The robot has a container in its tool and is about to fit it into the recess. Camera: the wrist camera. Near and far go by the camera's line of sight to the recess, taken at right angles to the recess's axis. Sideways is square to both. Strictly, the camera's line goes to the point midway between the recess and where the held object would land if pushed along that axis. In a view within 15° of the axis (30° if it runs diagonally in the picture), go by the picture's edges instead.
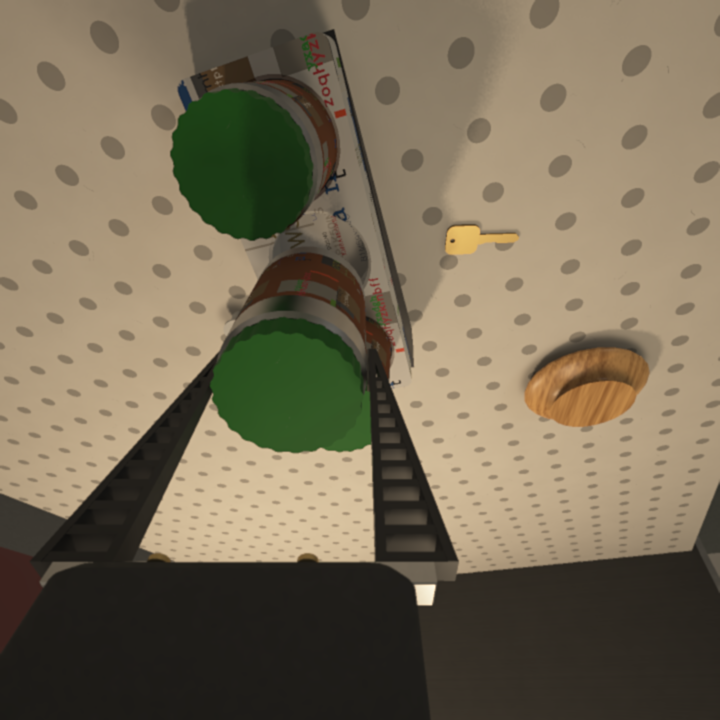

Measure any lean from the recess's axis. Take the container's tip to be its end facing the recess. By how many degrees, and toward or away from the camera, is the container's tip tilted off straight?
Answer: 4 degrees, away from the camera.

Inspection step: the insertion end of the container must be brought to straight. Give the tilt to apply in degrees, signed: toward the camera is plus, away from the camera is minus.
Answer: 4°

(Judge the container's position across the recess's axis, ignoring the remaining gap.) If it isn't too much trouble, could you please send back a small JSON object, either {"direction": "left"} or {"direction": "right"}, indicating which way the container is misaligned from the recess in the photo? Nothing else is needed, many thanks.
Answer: {"direction": "right"}

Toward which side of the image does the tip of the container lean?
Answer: Left

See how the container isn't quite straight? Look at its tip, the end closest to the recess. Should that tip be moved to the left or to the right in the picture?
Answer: Right

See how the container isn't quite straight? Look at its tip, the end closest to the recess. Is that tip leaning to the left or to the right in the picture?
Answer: Left

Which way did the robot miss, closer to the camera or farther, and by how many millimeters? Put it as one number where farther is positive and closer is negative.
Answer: +3.7 mm
